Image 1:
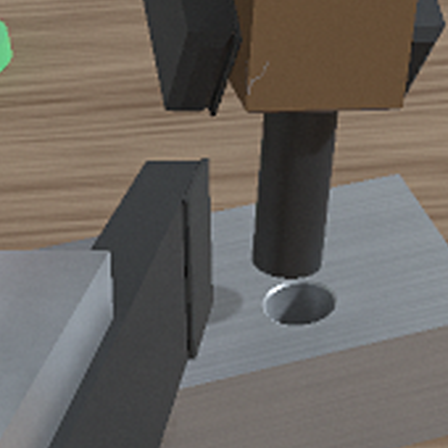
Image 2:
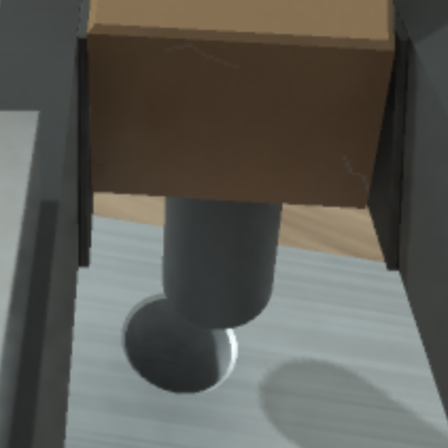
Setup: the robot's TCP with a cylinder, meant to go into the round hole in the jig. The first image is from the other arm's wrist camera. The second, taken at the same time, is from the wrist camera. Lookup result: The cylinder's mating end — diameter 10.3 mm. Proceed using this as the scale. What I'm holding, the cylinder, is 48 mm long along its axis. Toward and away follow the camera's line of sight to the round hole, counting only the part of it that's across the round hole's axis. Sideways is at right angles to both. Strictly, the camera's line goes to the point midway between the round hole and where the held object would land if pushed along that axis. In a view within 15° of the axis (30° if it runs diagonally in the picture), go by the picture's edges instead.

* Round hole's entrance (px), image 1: (299, 302)
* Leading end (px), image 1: (286, 260)
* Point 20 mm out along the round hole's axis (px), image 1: (289, 189)
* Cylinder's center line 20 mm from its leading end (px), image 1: (298, 135)
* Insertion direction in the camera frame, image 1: [0.06, 0.86, 0.51]
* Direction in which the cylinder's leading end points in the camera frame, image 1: [-0.10, 0.90, 0.43]
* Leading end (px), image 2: (217, 280)
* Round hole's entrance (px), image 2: (179, 342)
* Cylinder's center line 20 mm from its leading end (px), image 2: (227, 153)
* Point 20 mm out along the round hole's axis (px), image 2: (225, 222)
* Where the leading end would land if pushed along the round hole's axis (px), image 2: (197, 332)
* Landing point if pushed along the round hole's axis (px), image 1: (291, 310)
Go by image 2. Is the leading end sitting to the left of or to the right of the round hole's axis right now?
Right
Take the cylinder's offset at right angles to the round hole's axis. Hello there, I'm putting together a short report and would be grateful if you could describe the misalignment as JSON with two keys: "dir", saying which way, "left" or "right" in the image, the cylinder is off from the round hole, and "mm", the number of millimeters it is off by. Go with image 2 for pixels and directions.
{"dir": "right", "mm": 1.2}
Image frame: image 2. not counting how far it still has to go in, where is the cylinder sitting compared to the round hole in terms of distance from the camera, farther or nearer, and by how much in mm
farther, 1.9 mm
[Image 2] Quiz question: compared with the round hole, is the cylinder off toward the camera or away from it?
Away from it
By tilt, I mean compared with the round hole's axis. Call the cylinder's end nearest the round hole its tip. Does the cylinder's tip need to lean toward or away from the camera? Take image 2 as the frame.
It needs to lean toward the camera.
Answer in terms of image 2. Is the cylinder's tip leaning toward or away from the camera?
It's leaning away from the camera.
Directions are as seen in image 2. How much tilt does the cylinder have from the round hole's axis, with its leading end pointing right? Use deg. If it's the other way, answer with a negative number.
9
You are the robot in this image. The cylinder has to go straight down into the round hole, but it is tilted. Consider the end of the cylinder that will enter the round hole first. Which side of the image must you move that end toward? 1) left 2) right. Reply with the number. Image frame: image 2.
1
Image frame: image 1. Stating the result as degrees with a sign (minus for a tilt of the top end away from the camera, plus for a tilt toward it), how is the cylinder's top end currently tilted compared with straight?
-5°
